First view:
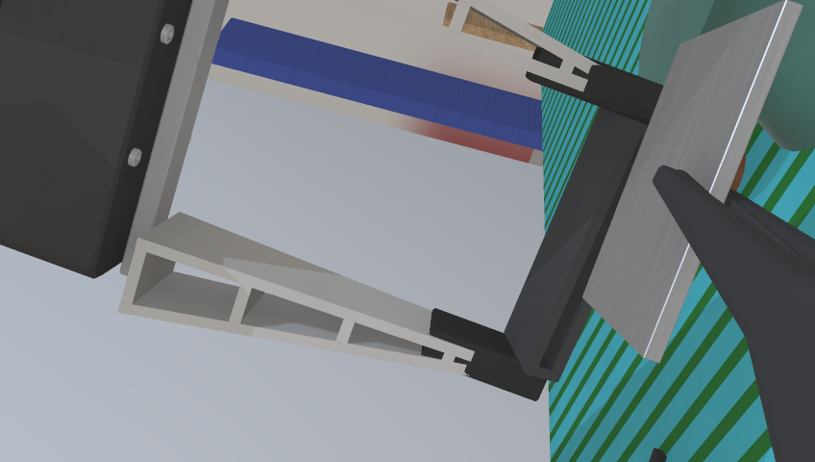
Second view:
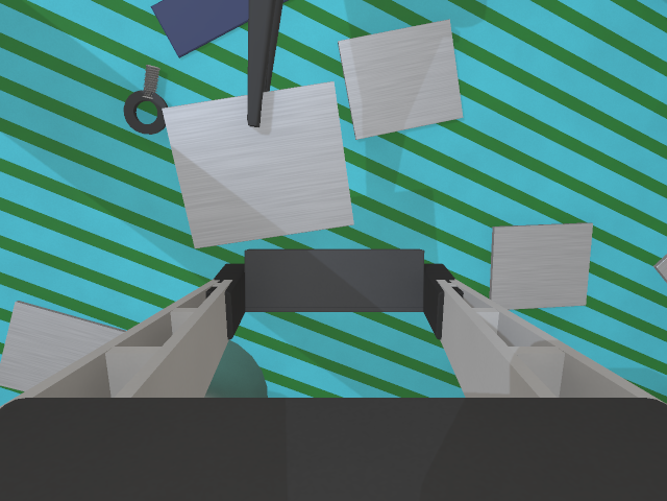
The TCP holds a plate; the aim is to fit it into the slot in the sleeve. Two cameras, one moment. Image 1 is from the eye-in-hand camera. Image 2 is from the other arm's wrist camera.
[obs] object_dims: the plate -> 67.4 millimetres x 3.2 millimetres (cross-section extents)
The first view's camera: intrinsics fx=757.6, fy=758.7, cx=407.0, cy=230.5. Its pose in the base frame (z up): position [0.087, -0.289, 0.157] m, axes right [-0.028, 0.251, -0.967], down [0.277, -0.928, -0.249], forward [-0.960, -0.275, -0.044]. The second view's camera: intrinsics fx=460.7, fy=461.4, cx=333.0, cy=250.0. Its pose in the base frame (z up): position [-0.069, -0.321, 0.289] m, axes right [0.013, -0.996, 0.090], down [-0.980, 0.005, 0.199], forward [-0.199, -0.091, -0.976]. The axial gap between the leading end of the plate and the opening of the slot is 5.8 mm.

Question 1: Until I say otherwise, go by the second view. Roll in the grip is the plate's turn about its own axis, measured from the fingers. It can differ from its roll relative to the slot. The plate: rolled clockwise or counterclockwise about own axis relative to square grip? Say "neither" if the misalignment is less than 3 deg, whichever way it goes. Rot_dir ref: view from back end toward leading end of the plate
neither
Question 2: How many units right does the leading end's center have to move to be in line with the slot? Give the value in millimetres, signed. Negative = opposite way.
25
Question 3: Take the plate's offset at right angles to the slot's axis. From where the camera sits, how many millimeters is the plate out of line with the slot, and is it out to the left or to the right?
25 mm, to the left
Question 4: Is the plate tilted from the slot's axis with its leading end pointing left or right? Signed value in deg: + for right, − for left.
9.2
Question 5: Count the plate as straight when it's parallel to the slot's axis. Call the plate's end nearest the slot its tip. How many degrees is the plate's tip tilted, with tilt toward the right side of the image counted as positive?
9.2°
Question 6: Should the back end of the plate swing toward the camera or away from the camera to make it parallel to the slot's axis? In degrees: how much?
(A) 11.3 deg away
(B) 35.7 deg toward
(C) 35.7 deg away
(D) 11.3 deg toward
A
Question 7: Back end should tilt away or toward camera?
away
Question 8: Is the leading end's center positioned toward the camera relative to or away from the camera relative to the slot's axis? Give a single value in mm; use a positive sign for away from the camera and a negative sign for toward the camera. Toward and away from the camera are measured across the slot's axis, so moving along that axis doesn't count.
0
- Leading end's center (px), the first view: (635, 175)
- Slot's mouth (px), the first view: (594, 259)
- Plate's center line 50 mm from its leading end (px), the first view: (707, 184)
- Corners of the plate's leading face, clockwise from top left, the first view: (679, 44), (691, 48), (593, 301), (581, 297)
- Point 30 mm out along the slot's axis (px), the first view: (639, 303)
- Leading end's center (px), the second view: (274, 236)
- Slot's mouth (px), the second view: (334, 249)
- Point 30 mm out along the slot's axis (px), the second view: (334, 178)
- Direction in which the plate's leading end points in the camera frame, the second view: [0.15, 0.96, 0.26]
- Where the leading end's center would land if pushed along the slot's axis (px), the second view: (274, 250)
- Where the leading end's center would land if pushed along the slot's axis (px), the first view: (626, 169)
